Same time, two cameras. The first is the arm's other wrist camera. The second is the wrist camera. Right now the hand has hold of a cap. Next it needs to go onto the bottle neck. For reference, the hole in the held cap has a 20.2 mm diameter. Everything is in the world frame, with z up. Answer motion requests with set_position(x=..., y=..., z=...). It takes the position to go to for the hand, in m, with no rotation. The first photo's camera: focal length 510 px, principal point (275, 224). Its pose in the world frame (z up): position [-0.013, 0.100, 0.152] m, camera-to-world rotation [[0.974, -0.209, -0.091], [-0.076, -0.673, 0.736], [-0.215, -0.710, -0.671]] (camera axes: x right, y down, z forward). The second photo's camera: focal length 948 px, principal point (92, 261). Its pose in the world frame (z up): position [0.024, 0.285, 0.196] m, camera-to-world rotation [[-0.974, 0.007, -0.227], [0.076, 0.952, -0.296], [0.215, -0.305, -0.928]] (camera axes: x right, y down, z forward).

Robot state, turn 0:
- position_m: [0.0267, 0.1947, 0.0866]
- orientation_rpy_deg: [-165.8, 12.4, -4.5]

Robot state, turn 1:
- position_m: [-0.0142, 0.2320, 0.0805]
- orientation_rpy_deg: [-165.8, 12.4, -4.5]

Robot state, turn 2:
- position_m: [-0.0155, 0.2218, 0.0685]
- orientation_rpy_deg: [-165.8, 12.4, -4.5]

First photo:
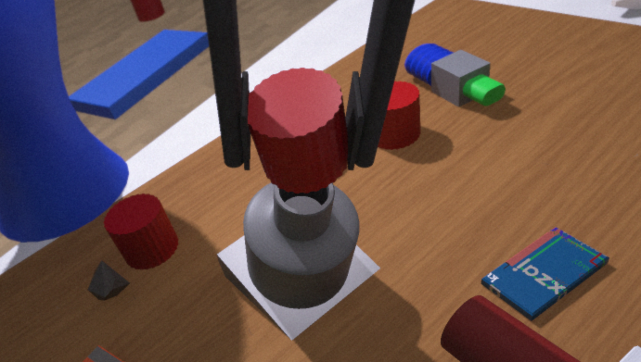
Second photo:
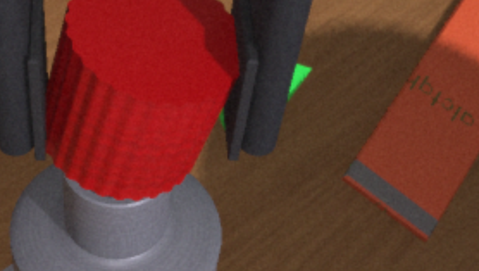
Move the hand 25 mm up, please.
set_position(x=-0.0155, y=0.2218, z=0.0935)
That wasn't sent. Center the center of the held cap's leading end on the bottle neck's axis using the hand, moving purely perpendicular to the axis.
set_position(x=-0.0160, y=0.2186, z=0.0676)
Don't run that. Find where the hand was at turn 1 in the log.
[-0.0142, 0.2320, 0.0805]
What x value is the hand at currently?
-0.0155 m
